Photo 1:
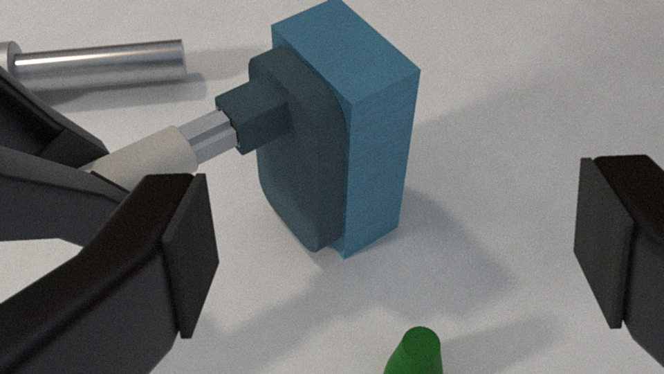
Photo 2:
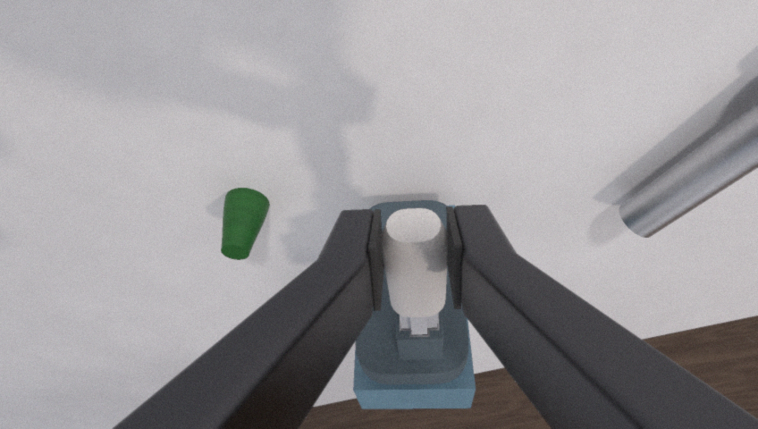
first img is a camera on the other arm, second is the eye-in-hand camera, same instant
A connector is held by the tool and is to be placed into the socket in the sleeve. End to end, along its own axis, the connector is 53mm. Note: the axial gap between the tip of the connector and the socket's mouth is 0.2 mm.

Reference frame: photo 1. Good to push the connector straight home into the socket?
Yes. It's lined up and straight, so slide it straight in.
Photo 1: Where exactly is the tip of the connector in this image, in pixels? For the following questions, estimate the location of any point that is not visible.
(227, 127)
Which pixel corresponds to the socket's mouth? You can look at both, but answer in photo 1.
(228, 126)
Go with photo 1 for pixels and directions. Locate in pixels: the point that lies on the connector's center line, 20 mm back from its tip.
(170, 154)
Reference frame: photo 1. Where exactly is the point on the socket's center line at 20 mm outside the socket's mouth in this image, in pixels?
(171, 154)
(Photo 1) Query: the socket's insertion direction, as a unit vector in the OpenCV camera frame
[0.81, -0.44, 0.38]
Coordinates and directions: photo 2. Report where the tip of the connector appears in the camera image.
(418, 318)
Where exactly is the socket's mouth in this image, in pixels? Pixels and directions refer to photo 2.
(418, 319)
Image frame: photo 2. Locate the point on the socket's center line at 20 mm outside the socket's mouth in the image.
(417, 290)
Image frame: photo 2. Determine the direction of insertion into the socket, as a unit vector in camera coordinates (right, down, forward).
[0.09, 0.60, 0.79]
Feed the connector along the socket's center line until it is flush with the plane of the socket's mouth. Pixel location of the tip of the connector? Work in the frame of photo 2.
(418, 319)
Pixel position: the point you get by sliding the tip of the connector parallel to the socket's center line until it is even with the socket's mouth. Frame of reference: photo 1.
(228, 126)
